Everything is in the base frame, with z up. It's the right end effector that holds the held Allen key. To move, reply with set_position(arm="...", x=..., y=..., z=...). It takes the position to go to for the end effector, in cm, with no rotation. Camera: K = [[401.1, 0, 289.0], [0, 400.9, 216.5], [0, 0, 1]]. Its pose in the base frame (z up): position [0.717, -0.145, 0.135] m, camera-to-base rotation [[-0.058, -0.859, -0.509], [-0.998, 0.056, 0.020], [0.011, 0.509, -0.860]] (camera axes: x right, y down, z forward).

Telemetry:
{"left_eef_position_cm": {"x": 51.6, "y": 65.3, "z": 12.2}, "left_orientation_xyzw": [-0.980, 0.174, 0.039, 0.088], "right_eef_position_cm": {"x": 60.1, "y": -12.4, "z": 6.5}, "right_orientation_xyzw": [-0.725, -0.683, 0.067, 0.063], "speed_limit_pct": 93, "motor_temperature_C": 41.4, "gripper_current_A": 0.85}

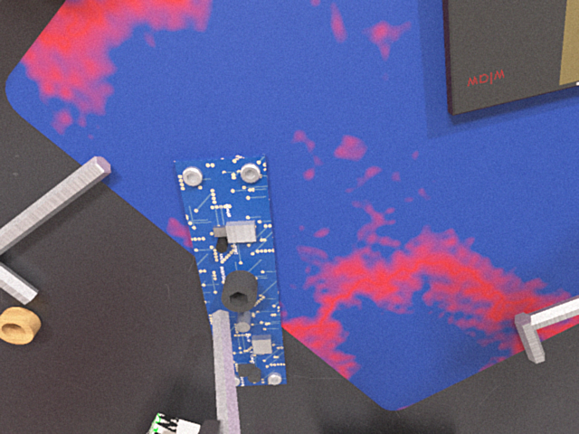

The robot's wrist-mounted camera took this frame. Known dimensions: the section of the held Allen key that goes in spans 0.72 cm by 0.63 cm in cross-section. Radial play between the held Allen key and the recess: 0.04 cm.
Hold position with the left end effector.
set_position(arm="left", x=51.6, y=65.3, z=12.2)

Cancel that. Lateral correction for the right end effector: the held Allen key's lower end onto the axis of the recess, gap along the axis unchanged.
set_position(arm="right", x=60.5, y=-13.1, z=6.5)
